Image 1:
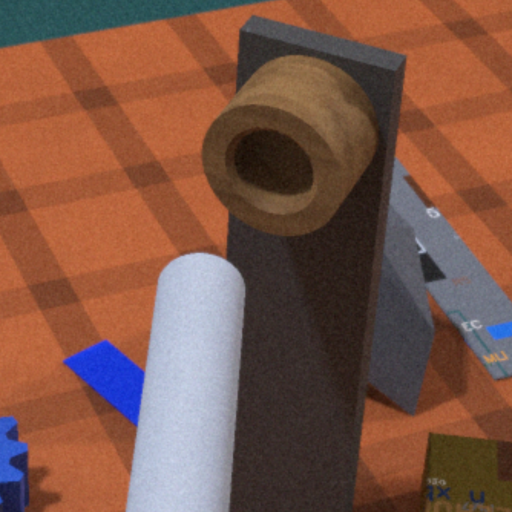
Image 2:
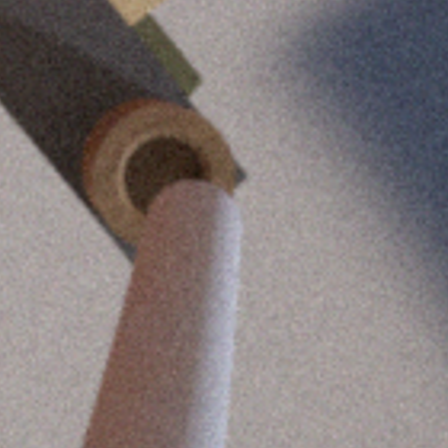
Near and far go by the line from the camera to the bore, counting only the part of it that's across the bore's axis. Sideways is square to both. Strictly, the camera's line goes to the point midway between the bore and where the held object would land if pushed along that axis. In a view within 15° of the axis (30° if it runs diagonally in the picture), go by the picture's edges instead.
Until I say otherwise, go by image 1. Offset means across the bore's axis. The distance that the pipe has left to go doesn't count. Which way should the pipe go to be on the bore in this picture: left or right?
left
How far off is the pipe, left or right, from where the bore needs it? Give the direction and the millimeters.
3 mm right
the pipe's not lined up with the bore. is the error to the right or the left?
to the right
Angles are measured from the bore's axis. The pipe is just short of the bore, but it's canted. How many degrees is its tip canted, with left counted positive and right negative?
+18°
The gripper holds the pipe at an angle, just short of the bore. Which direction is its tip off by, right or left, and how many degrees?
Left, 18 degrees
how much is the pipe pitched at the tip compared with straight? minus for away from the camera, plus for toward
-11°
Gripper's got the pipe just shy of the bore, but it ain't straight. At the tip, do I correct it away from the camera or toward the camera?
Toward
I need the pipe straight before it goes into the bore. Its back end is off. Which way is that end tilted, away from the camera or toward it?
Toward the camera.
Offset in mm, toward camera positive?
2 mm
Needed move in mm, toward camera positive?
-2 mm
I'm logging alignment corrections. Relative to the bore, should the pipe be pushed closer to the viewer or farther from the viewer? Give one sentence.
It should be pushed farther from the viewer.
